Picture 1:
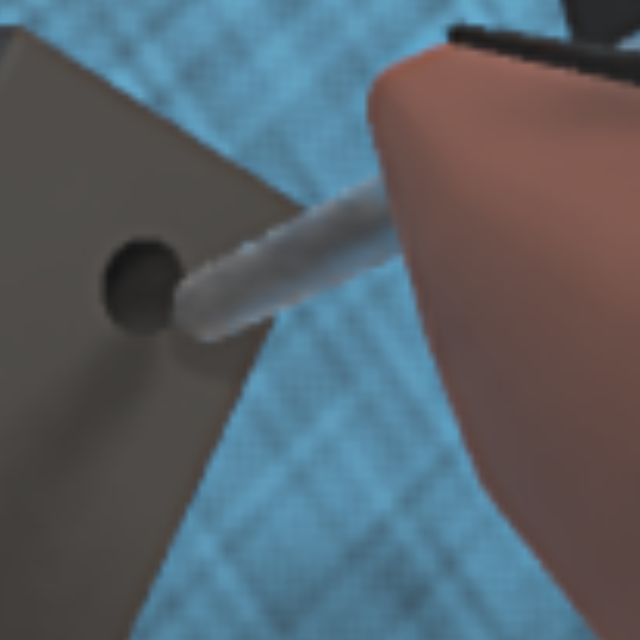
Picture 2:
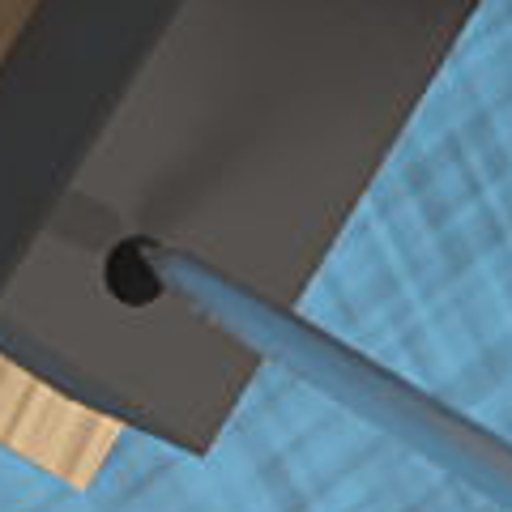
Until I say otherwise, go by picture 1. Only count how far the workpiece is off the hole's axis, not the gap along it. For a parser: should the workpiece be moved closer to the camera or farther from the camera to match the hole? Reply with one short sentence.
It should be moved closer to the camera.
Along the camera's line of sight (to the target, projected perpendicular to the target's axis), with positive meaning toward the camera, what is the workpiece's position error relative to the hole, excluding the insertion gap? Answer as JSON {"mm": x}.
{"mm": -1.0}
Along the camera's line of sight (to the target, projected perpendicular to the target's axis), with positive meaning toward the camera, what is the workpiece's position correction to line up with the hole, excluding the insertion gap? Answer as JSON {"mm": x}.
{"mm": 1.0}
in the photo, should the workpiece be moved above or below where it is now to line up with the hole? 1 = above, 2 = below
1
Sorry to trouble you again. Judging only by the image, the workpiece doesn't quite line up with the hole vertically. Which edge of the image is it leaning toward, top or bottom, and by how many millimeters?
Bottom, 1.5 mm
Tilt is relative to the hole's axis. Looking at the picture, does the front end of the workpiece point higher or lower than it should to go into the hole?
lower
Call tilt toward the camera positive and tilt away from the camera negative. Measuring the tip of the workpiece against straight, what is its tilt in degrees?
-16°
